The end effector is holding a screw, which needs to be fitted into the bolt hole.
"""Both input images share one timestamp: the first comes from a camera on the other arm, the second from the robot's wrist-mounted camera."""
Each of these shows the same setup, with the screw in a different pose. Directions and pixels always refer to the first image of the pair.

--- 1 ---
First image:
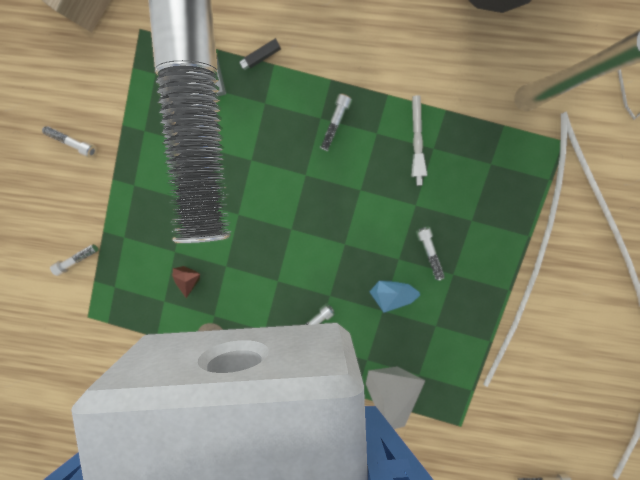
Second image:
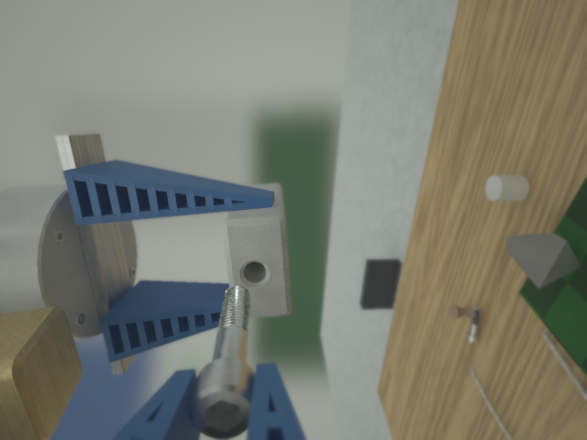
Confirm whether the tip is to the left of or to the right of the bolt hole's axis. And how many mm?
Left, 3 mm
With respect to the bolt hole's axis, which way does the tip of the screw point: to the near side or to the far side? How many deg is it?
Near side, 2°
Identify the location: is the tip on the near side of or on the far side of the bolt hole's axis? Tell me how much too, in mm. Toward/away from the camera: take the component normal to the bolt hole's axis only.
Near side, 4 mm
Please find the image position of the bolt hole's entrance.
(233, 355)
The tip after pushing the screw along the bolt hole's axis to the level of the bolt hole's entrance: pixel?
(216, 369)

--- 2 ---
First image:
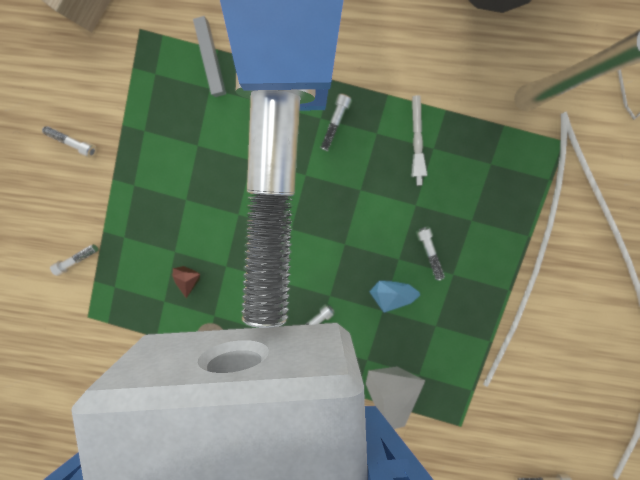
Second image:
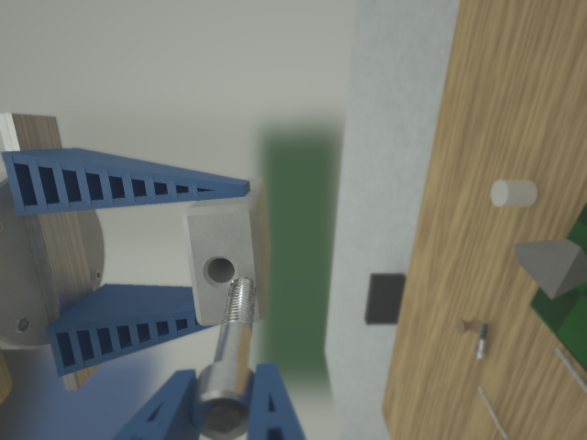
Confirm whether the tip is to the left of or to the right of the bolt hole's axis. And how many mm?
Right, 5 mm
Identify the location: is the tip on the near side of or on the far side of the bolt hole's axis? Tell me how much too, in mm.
Far side, 6 mm
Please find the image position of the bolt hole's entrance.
(233, 355)
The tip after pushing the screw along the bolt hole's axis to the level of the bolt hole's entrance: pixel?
(265, 335)

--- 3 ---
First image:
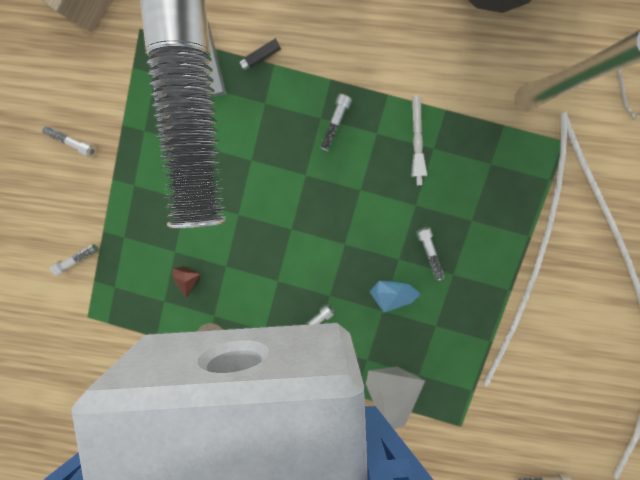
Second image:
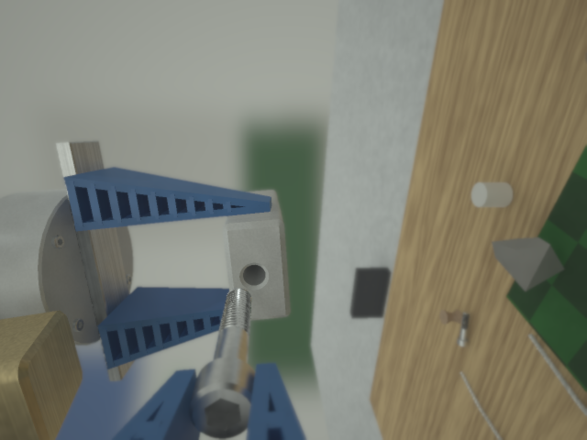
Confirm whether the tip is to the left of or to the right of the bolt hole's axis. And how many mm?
Left, 3 mm
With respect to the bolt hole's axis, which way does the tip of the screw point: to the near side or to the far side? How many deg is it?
0°
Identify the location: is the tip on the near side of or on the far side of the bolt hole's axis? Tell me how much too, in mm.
Near side, 3 mm
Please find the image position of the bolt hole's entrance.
(233, 355)
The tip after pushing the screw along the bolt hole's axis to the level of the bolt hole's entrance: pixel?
(213, 369)
